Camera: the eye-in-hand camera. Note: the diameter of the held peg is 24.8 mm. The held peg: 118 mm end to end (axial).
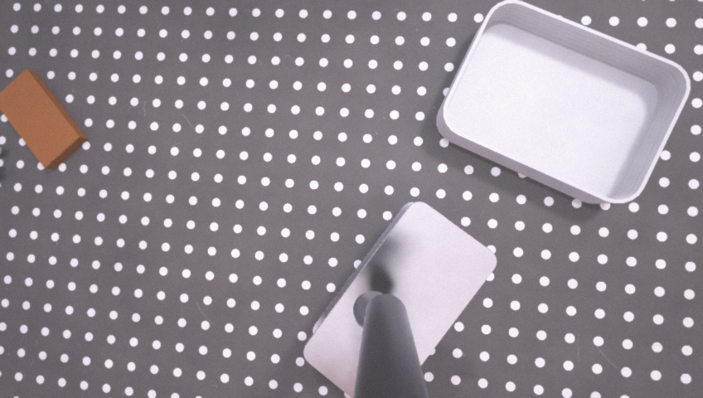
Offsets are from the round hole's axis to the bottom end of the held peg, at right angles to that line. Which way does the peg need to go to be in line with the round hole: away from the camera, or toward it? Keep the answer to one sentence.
It needs to go away from the camera.
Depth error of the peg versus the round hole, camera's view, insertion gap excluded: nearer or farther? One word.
nearer
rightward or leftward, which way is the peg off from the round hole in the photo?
rightward
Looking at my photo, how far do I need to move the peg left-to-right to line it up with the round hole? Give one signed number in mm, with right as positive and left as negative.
-8.2 mm
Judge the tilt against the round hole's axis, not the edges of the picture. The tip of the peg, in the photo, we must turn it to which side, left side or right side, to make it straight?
left
